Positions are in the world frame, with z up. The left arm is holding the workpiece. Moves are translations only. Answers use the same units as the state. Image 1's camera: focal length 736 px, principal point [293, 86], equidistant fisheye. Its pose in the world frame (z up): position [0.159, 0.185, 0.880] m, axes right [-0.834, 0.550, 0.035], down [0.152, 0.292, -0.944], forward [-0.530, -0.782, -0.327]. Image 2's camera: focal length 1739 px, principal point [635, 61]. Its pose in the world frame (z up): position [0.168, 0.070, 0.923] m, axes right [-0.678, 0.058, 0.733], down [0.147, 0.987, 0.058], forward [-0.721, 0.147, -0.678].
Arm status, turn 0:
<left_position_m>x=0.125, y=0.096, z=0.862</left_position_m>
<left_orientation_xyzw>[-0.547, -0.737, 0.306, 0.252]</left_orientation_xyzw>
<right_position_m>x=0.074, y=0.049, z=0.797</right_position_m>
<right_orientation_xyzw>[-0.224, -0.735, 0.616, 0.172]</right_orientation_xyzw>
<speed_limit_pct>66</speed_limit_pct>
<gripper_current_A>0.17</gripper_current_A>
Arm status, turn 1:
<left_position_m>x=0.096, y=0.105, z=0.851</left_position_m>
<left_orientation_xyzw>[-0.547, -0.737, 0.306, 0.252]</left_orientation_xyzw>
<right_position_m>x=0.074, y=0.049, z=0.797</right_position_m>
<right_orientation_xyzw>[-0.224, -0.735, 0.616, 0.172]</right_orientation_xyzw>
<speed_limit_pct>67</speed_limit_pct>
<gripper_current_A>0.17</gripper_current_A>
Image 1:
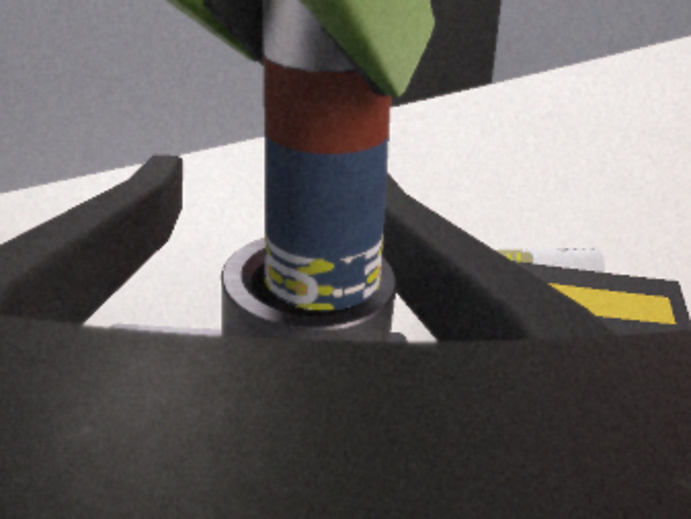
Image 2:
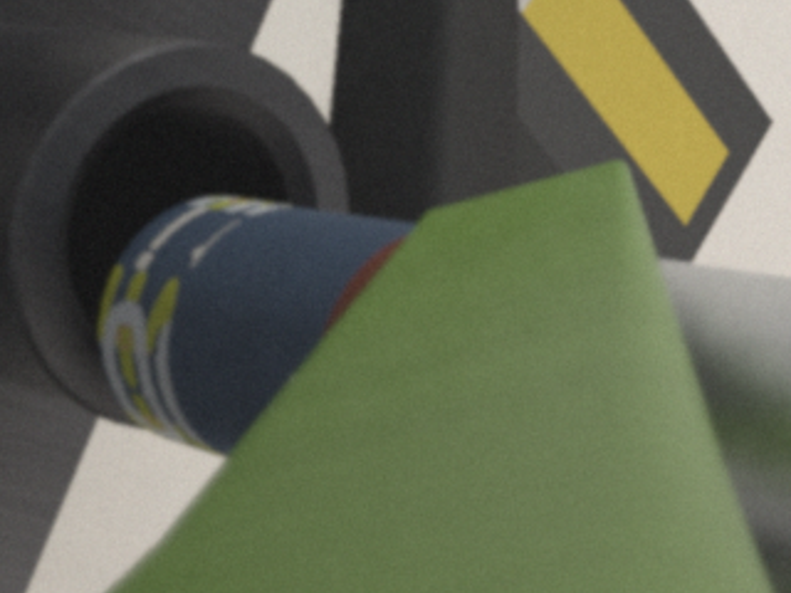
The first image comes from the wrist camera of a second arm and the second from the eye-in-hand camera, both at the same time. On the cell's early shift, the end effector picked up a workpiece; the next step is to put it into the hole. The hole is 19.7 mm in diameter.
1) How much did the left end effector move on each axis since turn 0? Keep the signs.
x=-0.029, y=0.009, z=-0.011

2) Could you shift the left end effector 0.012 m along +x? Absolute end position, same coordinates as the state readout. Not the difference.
x=0.108, y=0.105, z=0.851

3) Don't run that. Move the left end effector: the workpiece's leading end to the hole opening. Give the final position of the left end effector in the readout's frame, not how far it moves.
x=0.095, y=0.099, z=0.848
